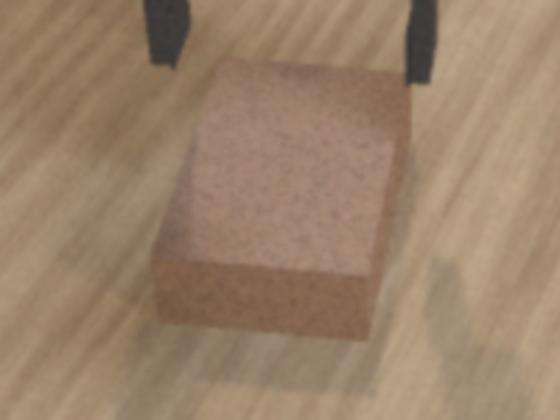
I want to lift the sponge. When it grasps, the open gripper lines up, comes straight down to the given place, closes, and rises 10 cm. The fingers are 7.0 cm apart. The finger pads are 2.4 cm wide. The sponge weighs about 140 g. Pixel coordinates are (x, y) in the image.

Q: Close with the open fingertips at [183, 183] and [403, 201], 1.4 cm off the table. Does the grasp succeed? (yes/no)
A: yes
